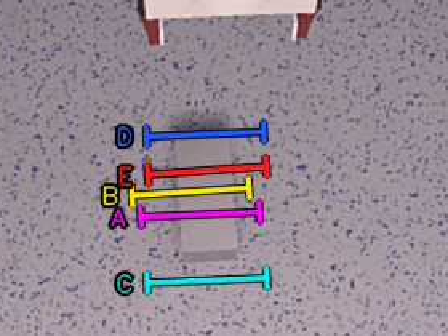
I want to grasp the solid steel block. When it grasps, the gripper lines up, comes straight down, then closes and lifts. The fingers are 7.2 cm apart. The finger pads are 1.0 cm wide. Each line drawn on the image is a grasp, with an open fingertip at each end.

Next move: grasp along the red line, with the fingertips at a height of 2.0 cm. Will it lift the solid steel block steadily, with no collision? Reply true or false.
true
